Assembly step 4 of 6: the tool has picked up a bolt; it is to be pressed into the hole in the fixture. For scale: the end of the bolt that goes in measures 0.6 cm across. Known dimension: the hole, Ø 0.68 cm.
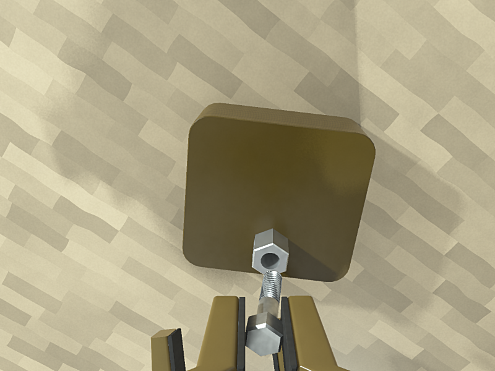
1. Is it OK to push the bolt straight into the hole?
No. Swing the bolt's back end 5° right, pivoting on its tip. Shift the bolt 0.8 mm left and 4.1 mm away from the camera. Then push it straight in.
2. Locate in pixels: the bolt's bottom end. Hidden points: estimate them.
(272, 277)
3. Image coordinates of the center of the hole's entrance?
(270, 261)
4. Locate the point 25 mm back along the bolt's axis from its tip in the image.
(264, 334)
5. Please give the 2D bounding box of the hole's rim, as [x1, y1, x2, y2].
[260, 252, 279, 269]
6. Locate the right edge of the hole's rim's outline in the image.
(279, 261)
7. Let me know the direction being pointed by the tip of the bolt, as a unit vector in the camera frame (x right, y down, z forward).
[0.14, -0.36, 0.92]
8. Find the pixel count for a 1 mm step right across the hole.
2.8
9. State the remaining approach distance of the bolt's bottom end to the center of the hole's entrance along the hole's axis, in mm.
16.2 mm
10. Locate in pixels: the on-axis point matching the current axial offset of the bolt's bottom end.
(270, 288)
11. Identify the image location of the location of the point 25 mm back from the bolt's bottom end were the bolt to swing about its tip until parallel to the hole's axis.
(273, 334)
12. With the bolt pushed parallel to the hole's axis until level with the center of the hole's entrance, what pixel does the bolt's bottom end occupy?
(272, 251)
